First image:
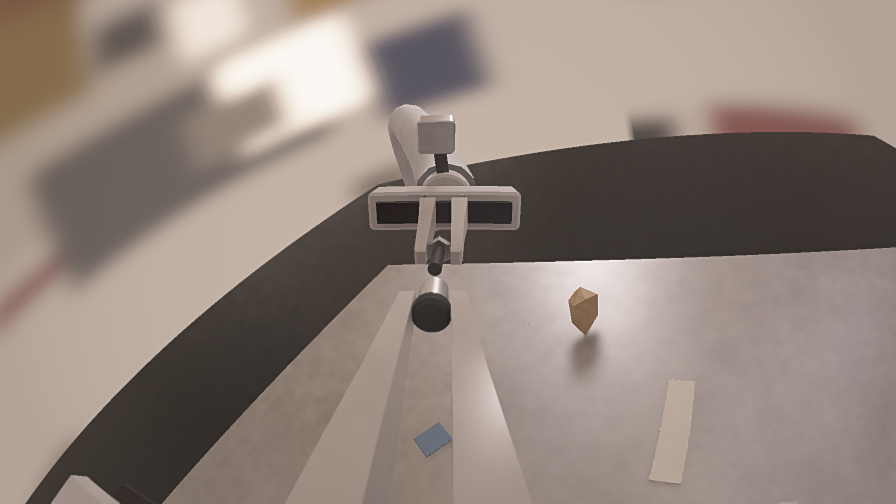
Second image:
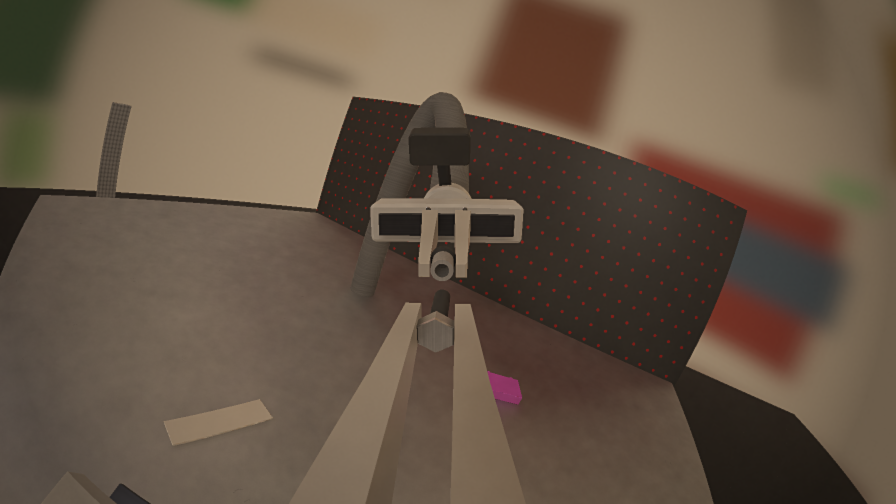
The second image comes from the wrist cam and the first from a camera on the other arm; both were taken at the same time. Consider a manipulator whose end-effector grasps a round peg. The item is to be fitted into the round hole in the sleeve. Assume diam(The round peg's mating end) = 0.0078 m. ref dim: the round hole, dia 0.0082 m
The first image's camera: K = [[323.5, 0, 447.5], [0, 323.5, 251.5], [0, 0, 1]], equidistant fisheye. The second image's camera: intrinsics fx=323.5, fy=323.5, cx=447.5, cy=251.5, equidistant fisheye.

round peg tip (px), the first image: [434, 269]
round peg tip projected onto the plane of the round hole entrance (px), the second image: [444, 274]
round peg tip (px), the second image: [442, 296]
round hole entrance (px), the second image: [441, 270]

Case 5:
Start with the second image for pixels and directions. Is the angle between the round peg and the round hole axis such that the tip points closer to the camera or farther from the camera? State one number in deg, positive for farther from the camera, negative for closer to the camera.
-1

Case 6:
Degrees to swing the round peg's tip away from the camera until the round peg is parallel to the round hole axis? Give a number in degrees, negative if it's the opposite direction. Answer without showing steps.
+1
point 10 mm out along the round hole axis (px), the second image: [441, 277]
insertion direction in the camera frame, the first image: [-0.02, 0.34, -0.94]
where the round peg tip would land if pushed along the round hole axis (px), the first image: [431, 294]
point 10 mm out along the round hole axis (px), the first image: [435, 280]

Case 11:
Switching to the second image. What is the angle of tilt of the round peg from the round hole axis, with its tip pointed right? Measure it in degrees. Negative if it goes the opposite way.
+2

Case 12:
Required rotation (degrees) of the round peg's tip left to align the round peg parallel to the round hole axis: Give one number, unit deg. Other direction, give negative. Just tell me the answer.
+2

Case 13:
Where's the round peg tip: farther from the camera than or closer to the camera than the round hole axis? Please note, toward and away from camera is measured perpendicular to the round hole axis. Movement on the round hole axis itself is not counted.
farther

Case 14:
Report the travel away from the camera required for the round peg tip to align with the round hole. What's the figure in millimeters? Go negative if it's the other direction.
-2.0
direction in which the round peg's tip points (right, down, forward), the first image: [-0.05, 0.33, -0.94]
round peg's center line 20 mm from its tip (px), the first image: [437, 256]
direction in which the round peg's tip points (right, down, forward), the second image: [0.06, -0.32, 0.95]
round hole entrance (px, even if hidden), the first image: [434, 290]

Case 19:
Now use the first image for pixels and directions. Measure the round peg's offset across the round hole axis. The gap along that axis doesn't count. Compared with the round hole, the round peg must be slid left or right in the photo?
Right

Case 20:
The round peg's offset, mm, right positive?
-1.2 mm
